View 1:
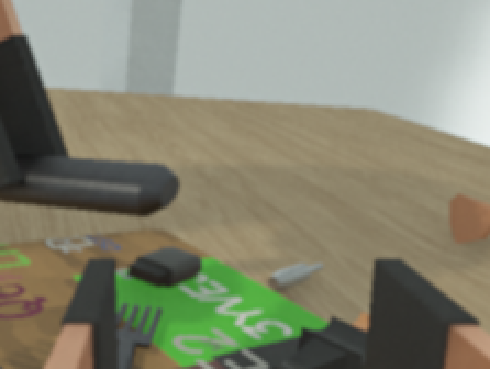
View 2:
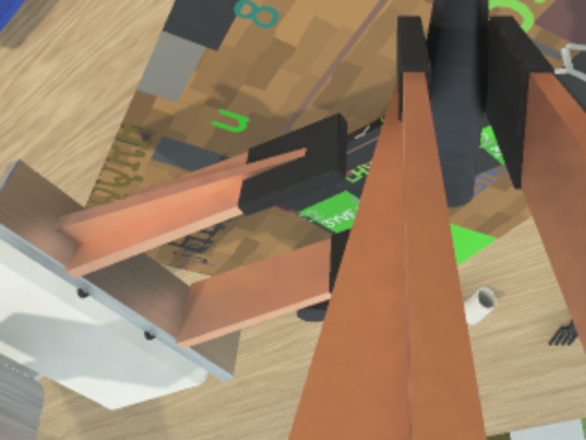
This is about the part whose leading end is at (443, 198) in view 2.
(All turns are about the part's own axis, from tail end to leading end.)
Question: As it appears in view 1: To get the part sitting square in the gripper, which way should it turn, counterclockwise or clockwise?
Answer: Clockwise
